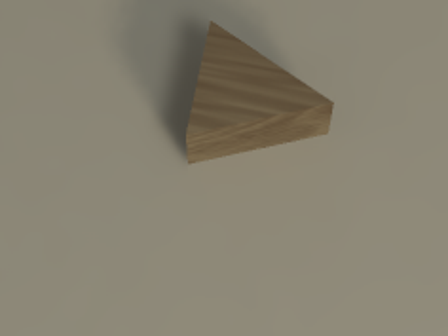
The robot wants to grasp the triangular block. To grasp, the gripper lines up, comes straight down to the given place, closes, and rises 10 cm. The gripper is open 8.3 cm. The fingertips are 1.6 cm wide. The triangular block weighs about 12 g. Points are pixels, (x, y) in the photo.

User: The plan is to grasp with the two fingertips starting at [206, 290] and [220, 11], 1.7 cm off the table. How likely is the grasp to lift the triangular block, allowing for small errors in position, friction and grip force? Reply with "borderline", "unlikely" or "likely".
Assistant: likely
